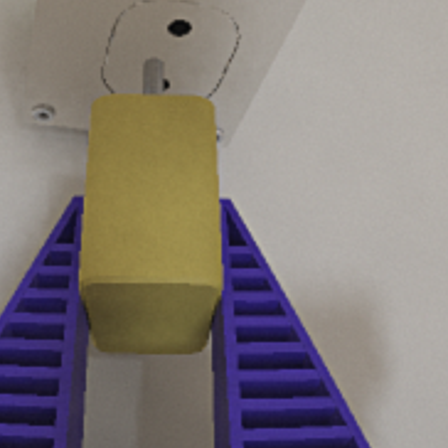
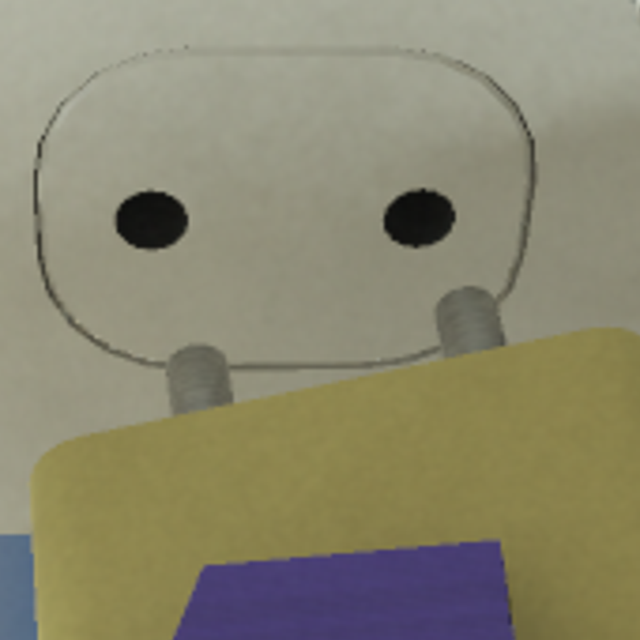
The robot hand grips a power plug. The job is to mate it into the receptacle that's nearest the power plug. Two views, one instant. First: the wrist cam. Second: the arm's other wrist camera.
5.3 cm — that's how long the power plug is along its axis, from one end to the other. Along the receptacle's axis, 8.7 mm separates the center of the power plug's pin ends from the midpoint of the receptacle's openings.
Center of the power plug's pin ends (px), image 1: x=153, y=91
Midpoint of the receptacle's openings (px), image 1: x=168, y=57
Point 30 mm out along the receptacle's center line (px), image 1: x=172, y=166
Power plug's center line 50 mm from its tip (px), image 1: x=150, y=306
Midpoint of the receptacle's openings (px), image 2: x=286, y=219
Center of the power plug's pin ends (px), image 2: x=330, y=334
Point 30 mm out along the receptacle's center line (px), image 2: x=322, y=523
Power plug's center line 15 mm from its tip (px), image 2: x=359, y=489
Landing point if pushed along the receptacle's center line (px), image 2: x=319, y=254
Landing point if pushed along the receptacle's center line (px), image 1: x=152, y=63

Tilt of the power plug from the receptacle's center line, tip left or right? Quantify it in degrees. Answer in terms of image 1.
Right, 1.4°

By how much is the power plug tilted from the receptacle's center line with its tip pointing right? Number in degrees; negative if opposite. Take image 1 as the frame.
1.4

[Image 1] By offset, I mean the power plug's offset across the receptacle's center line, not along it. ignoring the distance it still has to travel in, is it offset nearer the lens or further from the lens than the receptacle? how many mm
further from the lens, 2 mm

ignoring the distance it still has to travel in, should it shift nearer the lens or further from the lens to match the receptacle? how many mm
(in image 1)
nearer the lens, 2 mm

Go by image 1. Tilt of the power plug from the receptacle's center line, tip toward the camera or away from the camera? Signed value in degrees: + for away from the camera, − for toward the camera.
-2.1

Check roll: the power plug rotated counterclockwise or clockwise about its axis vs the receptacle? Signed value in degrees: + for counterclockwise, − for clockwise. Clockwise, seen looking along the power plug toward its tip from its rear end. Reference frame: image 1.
12.8

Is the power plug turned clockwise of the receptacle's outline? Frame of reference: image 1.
No.
